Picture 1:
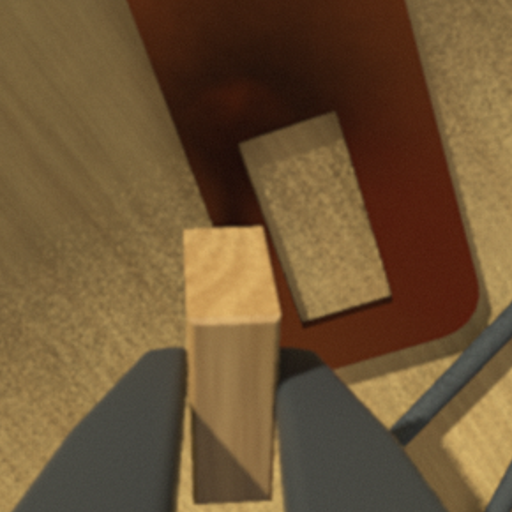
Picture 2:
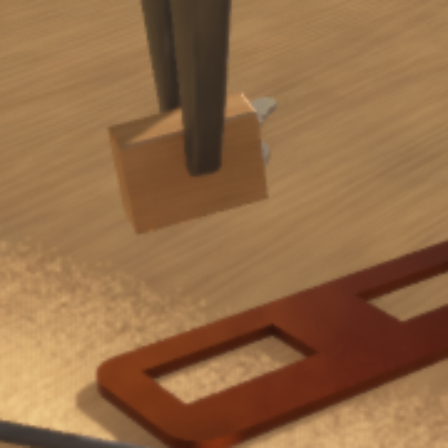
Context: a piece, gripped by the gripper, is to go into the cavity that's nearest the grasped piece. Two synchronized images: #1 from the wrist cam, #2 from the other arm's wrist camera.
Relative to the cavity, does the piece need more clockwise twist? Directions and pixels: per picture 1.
No.

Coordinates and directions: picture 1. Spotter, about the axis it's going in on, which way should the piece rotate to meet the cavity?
Counterclockwise

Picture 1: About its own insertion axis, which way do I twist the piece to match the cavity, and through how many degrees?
Counterclockwise, through 19 degrees.

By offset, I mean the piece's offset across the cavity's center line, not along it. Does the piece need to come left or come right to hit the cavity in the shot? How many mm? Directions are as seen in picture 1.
Right, 15.1 mm

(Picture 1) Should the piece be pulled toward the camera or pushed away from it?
pulled

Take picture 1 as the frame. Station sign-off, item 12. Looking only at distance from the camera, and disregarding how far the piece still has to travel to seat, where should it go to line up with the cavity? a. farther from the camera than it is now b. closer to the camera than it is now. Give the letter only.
b

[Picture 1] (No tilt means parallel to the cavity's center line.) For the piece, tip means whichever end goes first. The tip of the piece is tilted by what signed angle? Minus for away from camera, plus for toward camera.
+10°

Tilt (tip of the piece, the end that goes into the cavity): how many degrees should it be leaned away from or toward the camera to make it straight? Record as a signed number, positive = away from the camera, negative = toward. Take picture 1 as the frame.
10°

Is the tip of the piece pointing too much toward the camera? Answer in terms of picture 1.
Yes

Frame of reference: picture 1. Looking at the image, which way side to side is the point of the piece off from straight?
Left

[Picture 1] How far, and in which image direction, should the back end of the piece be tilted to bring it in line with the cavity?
4° to the left

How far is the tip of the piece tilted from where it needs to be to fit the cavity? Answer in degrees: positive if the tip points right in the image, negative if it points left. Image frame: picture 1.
-4°
